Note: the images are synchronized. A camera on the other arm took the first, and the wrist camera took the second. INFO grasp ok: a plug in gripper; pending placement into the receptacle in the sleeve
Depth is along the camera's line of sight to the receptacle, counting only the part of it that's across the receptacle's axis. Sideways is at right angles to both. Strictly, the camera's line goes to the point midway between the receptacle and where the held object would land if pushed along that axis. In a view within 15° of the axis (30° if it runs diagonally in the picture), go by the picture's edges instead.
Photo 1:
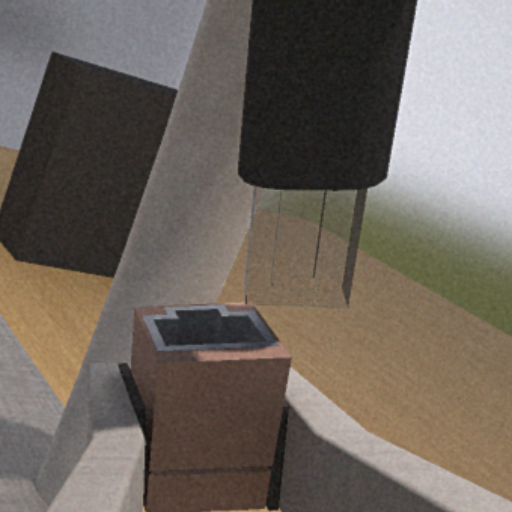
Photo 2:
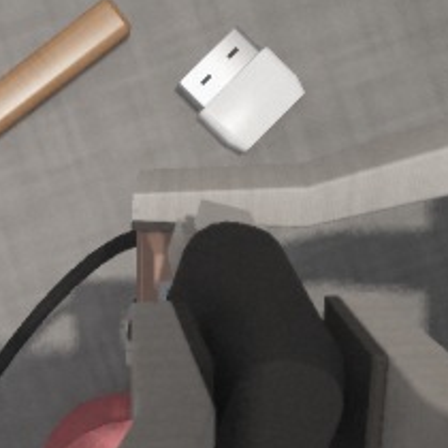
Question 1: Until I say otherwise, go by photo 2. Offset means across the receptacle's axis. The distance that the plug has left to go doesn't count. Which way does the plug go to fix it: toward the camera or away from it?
Away from the camera, 9.4 mm.

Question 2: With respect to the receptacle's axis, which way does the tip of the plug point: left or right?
right

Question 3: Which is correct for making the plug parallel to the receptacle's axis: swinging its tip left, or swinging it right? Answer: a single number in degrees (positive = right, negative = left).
-3

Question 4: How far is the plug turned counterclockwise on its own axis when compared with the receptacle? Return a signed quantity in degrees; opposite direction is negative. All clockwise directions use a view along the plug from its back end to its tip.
-17

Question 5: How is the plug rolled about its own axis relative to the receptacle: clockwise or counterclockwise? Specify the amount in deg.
17° clockwise

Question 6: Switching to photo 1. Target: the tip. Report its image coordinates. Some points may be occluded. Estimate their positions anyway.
(293, 297)

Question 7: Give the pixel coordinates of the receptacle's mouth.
(207, 330)

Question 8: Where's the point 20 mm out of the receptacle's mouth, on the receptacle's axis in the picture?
(225, 174)

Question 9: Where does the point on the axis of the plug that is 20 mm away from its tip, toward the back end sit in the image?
(314, 133)

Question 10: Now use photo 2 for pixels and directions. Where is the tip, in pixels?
(211, 244)

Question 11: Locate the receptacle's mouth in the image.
(208, 305)

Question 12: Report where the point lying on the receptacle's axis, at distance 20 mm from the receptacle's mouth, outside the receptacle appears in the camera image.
(235, 361)

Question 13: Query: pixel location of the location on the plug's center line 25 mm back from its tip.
(237, 312)

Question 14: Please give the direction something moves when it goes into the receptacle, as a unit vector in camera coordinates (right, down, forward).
[0.03, -0.36, 0.93]

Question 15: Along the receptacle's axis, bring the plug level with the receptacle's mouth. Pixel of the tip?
(206, 236)

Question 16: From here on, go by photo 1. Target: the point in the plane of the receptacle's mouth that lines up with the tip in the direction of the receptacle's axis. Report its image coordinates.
(288, 325)

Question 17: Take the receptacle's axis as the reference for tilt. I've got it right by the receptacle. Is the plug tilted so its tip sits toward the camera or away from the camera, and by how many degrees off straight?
Tip toward the camera, 3°

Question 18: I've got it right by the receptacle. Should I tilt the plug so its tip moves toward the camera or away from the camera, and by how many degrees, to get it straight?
Tip away from the camera, 3°
